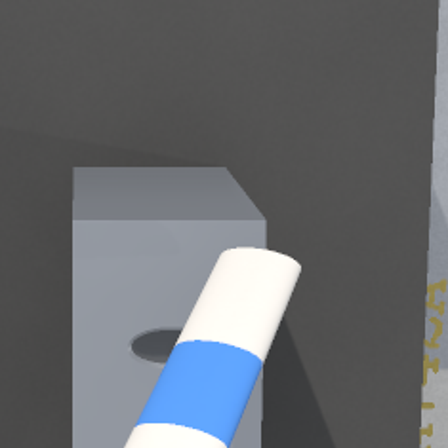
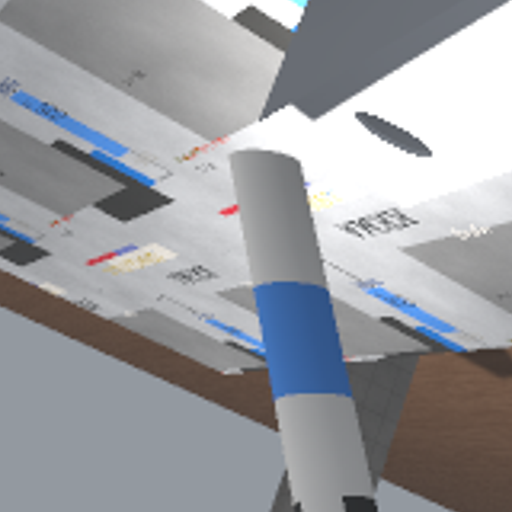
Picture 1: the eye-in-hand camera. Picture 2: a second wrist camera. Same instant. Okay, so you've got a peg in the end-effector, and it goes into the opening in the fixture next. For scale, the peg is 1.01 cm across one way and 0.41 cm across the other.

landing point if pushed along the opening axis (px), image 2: [280, 121]
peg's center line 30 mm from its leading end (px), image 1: [188, 422]
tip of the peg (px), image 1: [260, 262]
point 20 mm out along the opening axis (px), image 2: [341, 283]
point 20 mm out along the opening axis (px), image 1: [185, 396]
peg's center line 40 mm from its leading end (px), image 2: [326, 460]
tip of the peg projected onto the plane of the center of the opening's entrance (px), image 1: [253, 253]

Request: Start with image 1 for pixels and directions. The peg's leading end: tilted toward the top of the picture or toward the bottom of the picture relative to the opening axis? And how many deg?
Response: up, 22°

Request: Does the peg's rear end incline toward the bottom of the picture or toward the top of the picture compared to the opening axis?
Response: down
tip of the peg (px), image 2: [265, 160]
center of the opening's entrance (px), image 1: [172, 348]

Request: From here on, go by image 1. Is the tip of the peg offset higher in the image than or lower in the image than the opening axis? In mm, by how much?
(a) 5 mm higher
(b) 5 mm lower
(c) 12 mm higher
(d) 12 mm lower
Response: c
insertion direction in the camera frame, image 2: [0.31, -0.89, 0.32]
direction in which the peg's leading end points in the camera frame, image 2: [-0.21, -0.86, 0.46]
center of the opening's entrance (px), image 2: [393, 135]

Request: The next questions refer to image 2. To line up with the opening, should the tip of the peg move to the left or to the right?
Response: right

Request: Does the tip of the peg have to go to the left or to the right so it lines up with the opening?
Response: right
